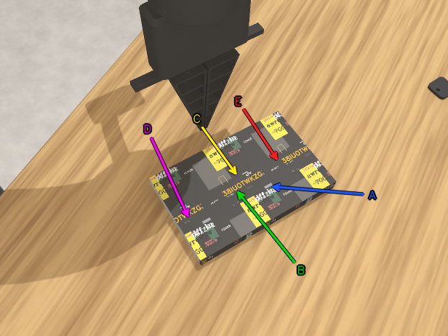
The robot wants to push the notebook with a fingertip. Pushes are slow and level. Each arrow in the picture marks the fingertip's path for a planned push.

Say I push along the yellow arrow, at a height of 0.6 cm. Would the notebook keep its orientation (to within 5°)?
Yes.

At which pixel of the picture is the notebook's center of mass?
(242, 182)

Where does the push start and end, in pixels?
From (202, 127) to (235, 173)
